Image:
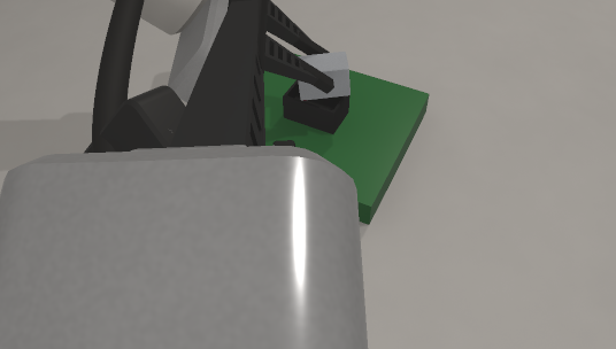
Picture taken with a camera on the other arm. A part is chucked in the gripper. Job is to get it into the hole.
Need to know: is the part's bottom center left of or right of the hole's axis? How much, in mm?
5.3 mm right
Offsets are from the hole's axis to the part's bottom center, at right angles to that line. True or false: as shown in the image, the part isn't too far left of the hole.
True
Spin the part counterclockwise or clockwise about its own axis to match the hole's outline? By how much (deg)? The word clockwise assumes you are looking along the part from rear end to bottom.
29.9° clockwise
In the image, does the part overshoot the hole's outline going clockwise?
No.
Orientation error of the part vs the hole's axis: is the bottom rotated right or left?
Right
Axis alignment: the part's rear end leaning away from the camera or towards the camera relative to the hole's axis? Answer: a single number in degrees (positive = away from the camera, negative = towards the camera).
1.2
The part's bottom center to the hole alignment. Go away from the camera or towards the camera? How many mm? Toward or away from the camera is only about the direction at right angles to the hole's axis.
1.6 mm away
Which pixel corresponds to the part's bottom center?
(324,89)
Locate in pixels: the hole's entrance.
(316,93)
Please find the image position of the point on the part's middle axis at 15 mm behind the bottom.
(322,70)
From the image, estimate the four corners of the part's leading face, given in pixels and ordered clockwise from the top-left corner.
(300,83), (346,78), (350,95), (301,100)
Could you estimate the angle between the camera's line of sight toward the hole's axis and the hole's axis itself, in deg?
50.5
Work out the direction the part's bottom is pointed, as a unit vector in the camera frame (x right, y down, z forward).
[0.07, 0.76, 0.64]
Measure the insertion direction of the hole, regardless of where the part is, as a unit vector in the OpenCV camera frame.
[-0.03, 0.75, 0.66]
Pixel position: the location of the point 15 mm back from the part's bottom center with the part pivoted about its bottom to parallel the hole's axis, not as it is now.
(325,70)
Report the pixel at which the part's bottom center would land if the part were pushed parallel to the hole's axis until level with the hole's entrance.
(324,95)
